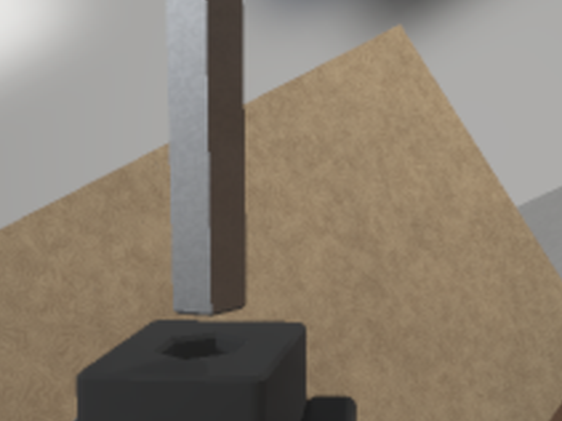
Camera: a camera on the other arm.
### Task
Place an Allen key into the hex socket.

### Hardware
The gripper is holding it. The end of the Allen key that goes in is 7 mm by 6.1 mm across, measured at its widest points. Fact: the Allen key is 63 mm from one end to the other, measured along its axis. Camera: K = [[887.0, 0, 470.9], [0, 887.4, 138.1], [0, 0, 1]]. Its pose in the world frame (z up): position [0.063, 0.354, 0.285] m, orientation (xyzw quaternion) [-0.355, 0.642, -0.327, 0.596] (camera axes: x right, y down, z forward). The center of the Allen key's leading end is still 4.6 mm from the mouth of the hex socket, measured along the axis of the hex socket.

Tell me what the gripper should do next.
Tilt the Allen key's rear end 3° farther from the camera, pivoting on its leading end. Turn it 20° clockwise, as seen from its rear end. Move the Allen key 1 mm left and 4 mm farther from the camera. Then push it straight in.
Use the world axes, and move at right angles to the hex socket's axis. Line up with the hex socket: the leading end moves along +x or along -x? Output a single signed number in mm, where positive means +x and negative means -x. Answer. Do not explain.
+4
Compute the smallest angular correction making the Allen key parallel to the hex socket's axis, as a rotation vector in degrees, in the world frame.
[0, 2, 2]
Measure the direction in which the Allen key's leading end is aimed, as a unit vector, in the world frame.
[0.05, 0.55, -0.84]
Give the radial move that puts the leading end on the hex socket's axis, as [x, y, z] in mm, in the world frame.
[3.8, 1.5, 0.9]
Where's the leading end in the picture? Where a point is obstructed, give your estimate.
[209, 306]
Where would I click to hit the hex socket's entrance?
[201, 345]
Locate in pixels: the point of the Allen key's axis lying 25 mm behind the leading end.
[204, 18]
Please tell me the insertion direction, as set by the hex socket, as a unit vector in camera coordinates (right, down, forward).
[-0.01, 1.00, 0.07]
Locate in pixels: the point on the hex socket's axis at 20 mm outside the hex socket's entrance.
[198, 128]
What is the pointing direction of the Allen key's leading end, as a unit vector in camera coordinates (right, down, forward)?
[-0.02, 0.99, 0.11]
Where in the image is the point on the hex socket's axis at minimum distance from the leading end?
[201, 295]
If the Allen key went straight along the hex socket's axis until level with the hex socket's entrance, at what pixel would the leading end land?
[210, 357]
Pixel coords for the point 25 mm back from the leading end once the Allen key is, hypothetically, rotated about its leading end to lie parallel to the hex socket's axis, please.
[205, 19]
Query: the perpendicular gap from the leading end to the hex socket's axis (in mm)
4 mm
